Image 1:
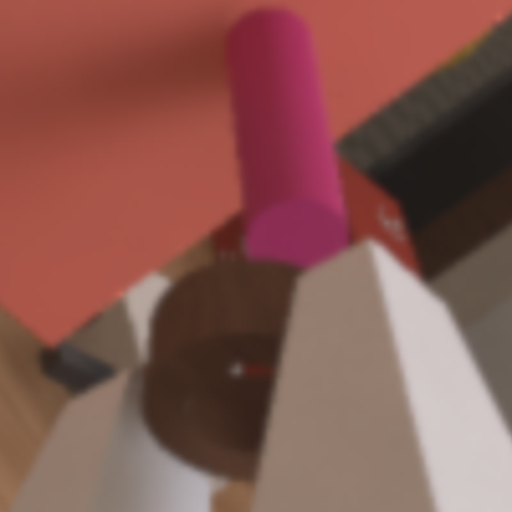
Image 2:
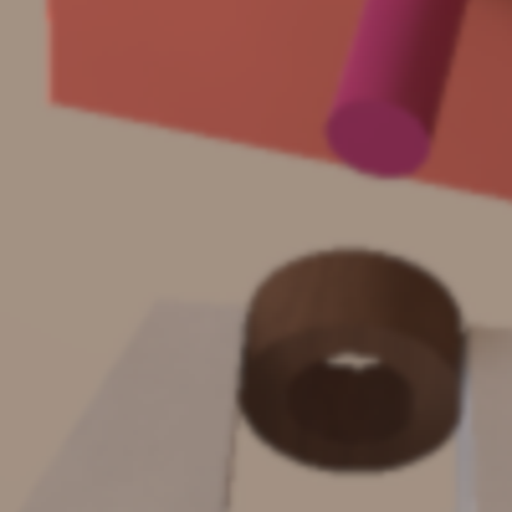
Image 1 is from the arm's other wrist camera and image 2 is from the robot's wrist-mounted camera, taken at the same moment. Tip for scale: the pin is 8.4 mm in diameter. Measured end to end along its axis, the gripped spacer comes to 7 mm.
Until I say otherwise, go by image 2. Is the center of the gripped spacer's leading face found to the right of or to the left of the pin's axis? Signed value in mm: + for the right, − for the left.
2.1
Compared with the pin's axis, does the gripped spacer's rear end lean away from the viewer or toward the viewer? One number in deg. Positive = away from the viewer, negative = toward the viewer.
-3
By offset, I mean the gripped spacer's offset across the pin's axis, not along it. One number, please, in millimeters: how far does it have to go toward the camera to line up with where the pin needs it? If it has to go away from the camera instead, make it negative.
+4.9 mm
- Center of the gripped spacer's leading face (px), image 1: (256, 331)
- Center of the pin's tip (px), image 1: (297, 241)
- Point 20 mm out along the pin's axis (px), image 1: (324, 419)
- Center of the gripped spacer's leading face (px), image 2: (354, 322)
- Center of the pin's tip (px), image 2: (377, 139)
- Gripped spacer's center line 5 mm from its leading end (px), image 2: (352, 376)
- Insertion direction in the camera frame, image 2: [0.22, -0.54, 0.81]
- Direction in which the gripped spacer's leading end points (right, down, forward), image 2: [0.05, -0.54, 0.84]
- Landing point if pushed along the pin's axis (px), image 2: (391, 189)
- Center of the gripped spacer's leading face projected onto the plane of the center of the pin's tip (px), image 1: (243, 214)
